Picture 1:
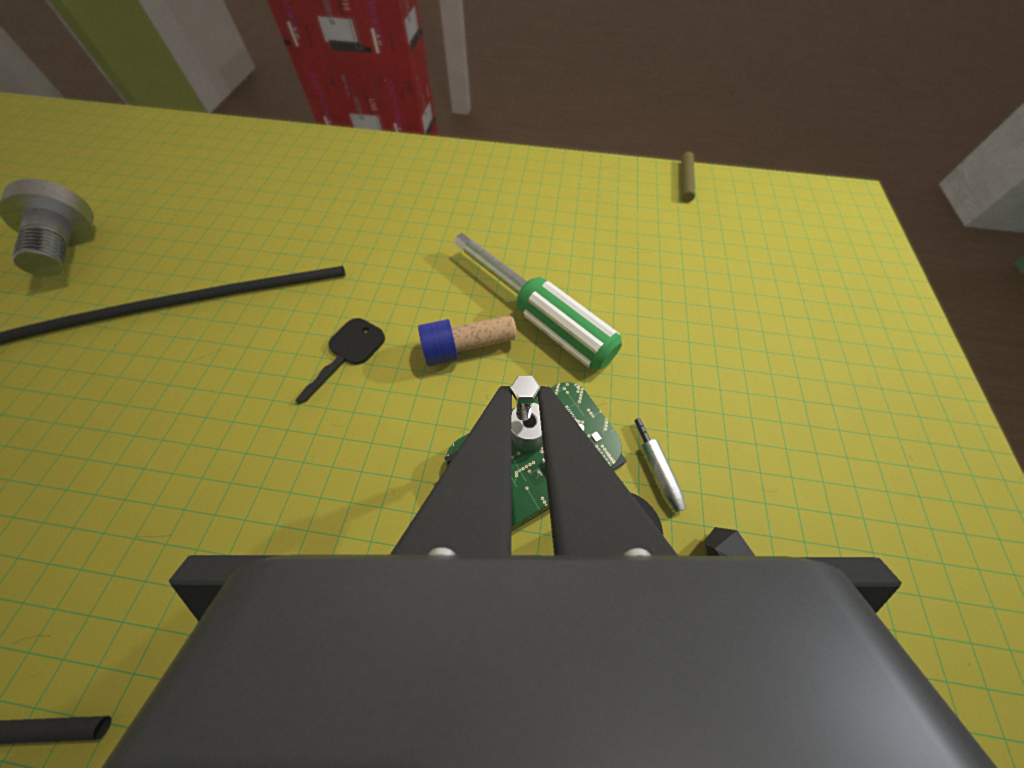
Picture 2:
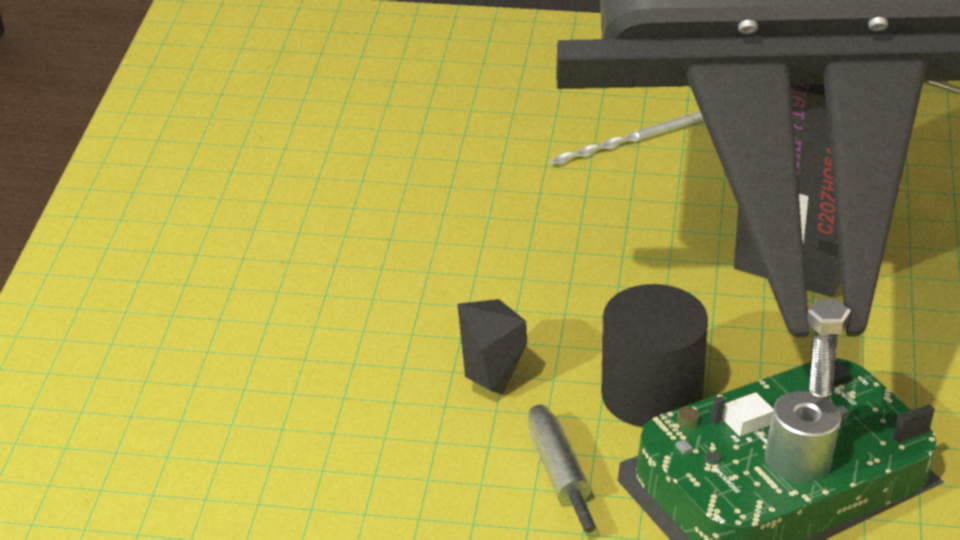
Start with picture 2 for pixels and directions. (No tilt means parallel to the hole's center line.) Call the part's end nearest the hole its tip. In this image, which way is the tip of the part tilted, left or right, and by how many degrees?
Right, 4 degrees
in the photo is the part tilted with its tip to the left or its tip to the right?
right
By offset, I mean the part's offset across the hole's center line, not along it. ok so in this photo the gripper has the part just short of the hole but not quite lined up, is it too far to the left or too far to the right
too far to the right
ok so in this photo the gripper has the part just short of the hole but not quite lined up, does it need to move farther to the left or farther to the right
farther to the left
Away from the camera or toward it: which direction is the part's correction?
Toward the camera.
